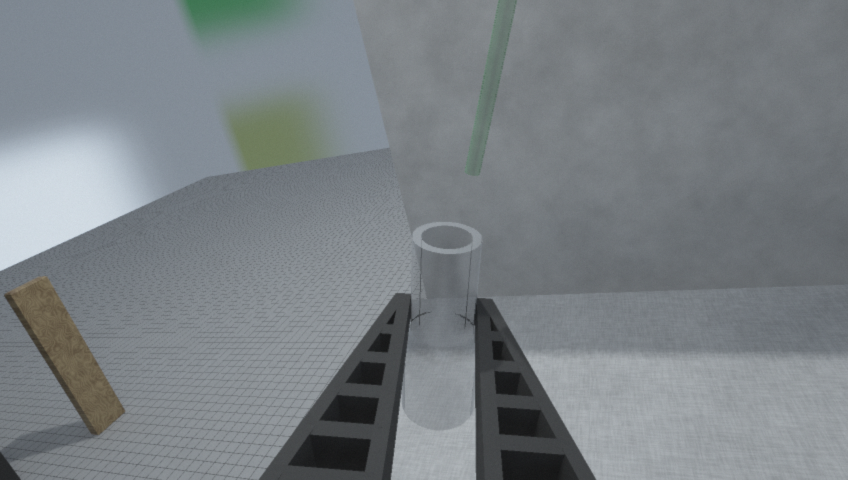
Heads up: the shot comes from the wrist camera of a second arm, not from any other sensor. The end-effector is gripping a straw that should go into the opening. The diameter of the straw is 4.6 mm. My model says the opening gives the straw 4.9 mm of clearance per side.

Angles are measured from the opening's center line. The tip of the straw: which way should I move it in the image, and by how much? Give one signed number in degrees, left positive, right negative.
-7°

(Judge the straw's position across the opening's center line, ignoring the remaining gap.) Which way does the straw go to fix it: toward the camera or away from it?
Toward the camera, 19 mm.

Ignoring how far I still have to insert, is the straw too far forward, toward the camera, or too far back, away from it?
It's too far back.
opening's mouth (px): [447, 236]
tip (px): [472, 172]
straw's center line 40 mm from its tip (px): [501, 29]
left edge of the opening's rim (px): [421, 235]
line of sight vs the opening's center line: 63°
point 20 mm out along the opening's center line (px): [450, 168]
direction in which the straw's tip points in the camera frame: [-0.14, 0.85, 0.50]
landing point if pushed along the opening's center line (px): [469, 210]
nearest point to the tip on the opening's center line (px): [449, 195]
